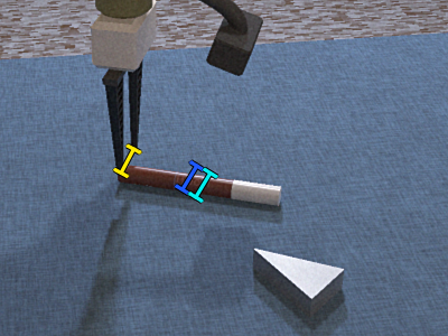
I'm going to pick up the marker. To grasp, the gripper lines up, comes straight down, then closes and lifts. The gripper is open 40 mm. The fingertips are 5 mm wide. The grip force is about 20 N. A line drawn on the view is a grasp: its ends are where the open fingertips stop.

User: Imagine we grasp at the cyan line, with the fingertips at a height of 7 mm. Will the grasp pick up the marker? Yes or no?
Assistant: Yes
